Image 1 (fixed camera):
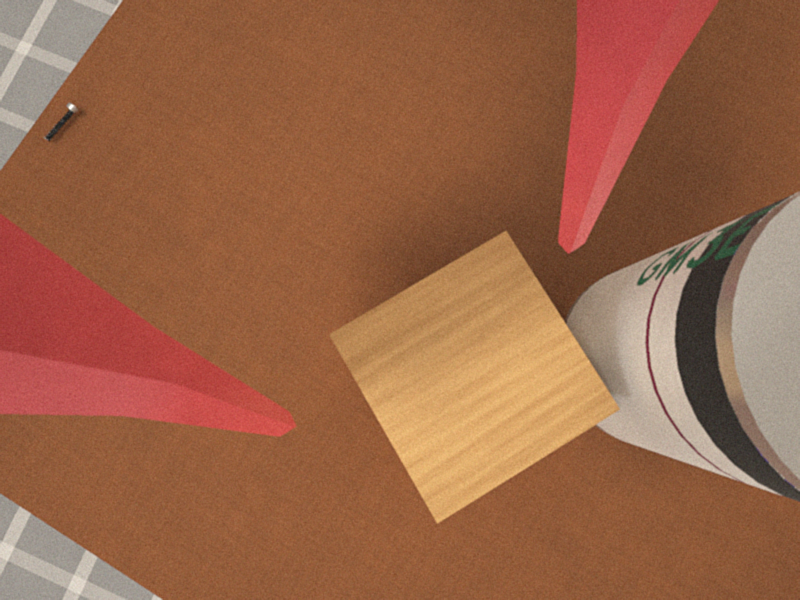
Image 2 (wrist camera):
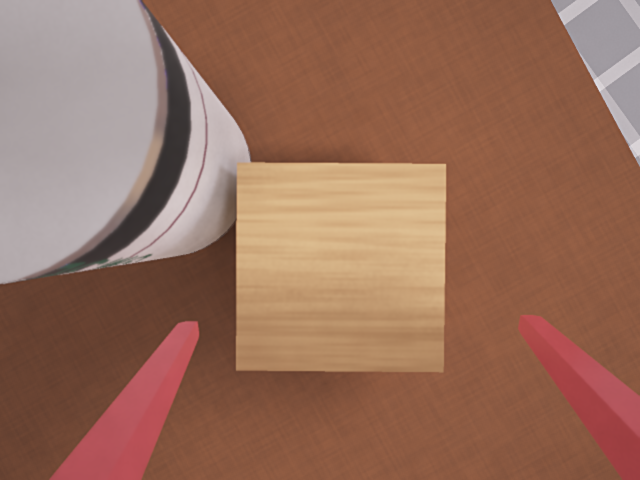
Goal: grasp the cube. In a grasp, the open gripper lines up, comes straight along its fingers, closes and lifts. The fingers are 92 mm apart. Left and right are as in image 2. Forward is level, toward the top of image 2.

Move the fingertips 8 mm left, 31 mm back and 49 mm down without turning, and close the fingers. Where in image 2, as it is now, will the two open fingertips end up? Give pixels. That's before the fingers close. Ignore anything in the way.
[214, 377] and [443, 373]

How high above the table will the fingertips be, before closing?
18 mm

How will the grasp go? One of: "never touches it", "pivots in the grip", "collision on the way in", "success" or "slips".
never touches it

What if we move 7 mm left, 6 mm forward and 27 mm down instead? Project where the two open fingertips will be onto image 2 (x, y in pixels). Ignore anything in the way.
[199, 293] and [462, 288]

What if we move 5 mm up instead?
[193, 331] and [527, 325]

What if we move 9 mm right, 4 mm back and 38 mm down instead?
[252, 315] and [497, 310]
